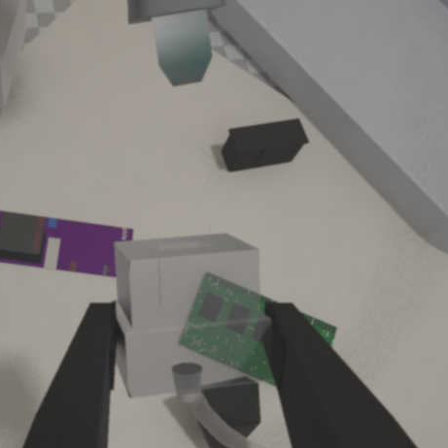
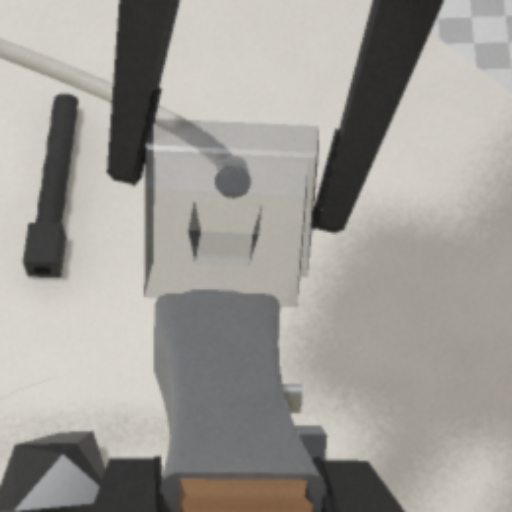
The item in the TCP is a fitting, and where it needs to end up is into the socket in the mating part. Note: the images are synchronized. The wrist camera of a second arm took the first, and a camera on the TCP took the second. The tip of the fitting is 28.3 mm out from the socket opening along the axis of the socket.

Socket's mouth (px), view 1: (182, 245)
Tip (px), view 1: (185, 84)
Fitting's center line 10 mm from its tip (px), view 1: (176, 20)
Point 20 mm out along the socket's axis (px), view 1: (177, 135)
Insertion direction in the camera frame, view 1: [0.05, 0.98, 0.17]
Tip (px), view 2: (210, 298)
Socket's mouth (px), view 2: (222, 249)
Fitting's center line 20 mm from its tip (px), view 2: (221, 376)
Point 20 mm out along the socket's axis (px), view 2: (212, 317)
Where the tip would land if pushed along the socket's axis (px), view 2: (226, 201)
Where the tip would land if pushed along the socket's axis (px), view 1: (191, 253)
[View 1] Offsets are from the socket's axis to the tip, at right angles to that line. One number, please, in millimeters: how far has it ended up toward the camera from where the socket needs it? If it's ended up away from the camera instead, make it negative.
+7.4 mm
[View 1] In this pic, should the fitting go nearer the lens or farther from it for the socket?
Farther
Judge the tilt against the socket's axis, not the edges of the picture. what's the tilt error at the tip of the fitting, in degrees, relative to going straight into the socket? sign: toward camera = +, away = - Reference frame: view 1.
-6°
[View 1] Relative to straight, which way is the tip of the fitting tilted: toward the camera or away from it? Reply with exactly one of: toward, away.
away
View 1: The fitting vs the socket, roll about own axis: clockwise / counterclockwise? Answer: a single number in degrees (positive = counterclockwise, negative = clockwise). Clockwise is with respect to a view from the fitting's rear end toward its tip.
0
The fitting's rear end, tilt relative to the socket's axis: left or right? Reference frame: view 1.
Left
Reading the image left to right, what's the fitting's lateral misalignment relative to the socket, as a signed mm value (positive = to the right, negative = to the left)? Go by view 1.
+1.7 mm
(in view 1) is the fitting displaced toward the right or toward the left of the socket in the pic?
toward the right
